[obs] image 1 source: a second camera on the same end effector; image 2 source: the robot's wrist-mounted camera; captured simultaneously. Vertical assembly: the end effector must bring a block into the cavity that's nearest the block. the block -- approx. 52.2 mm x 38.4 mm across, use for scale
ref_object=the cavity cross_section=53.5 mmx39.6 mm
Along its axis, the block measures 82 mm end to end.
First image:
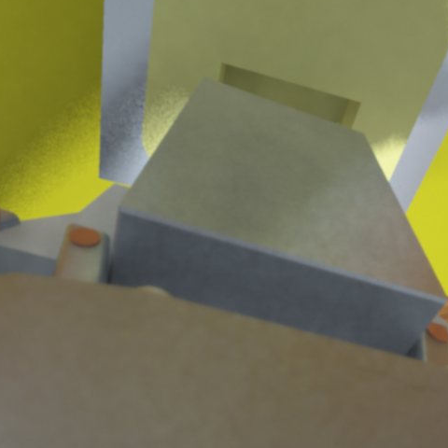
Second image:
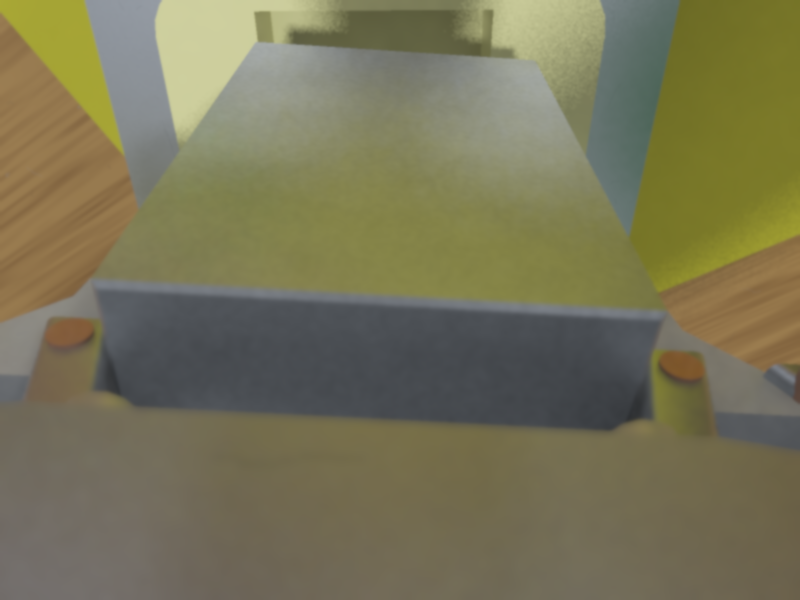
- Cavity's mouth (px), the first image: (278, 134)
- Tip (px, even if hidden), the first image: (267, 161)
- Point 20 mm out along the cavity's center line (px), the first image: (278, 152)
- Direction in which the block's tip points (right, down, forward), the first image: [0.01, -0.57, 0.82]
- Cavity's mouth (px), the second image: (376, 98)
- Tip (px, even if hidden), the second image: (390, 147)
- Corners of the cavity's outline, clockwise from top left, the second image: (253, 11), (493, 9), (482, 173), (274, 174)
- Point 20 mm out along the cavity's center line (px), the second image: (373, 129)
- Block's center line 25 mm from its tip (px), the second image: (387, 203)
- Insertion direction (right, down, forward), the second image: [0.00, -0.58, 0.81]
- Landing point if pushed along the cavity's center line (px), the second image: (392, 96)
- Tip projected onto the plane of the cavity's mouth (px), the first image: (269, 132)
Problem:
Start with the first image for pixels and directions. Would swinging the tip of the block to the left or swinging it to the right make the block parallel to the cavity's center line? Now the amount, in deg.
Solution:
0°
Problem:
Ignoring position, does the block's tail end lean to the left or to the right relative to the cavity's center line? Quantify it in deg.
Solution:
0°
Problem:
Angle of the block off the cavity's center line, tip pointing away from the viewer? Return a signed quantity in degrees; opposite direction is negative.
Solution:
-1
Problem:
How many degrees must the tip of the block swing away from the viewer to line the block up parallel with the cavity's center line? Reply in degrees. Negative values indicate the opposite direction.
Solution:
1
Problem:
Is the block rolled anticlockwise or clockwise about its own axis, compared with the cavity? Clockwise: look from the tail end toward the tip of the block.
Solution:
Clockwise
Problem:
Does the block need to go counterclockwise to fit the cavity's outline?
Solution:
Yes
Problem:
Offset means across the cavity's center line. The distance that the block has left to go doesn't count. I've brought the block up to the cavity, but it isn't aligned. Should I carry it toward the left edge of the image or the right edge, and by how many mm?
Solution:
The right edge, 3.8 mm
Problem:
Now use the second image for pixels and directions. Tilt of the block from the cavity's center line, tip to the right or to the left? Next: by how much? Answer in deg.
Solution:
1° right
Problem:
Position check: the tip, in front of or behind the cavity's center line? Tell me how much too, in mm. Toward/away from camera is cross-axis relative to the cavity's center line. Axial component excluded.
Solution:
0.6 mm in front
